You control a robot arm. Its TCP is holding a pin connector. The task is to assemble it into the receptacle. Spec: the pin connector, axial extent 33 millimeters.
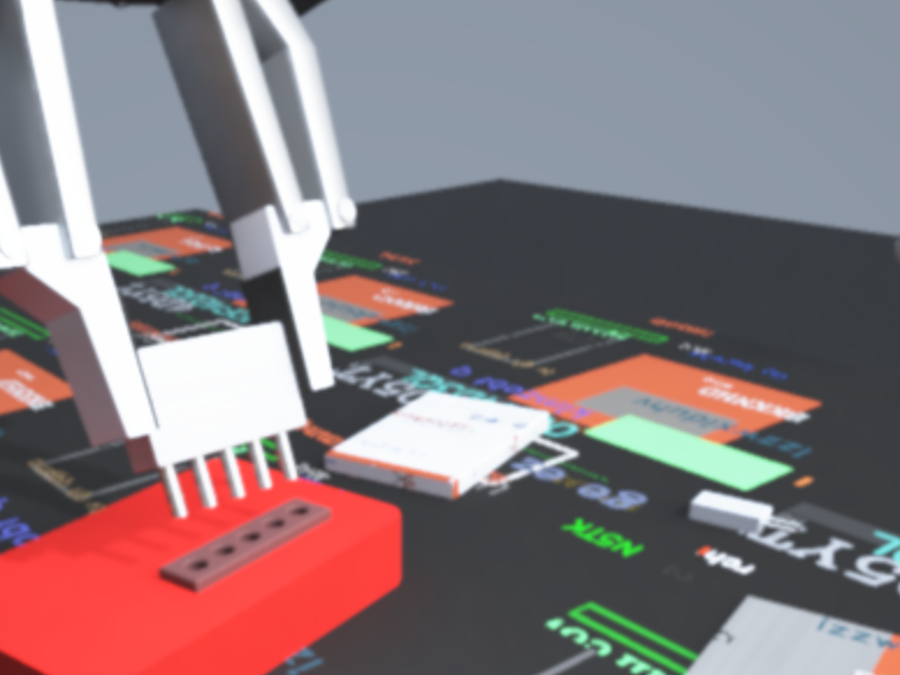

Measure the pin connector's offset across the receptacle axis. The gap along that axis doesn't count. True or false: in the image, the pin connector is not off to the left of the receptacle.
False

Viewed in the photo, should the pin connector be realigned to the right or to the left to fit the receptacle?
Right

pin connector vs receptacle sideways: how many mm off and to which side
1.6 mm, left

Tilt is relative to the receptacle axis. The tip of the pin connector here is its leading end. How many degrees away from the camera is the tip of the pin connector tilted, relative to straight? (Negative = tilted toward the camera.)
-19°

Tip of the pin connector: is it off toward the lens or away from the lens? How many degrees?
Toward the lens, 19°

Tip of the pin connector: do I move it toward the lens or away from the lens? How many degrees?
Away from the lens, 19°

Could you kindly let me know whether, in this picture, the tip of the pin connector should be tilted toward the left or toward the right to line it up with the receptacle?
The tip should be tilted toward the left.
